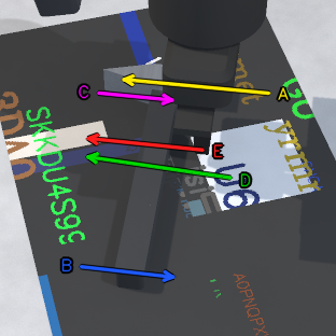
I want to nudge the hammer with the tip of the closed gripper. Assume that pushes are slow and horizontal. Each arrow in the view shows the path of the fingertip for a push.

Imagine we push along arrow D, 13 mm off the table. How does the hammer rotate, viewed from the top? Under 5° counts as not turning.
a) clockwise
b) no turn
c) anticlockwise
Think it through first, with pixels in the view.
The push goes from (230, 177) to (88, 156).
In the view, it goes mostly left.
The center of mass is at (168, 96).
The push's line passes below the center of mass.
Pushing left, below the center of mass, turns it clockwise.
Answer: a
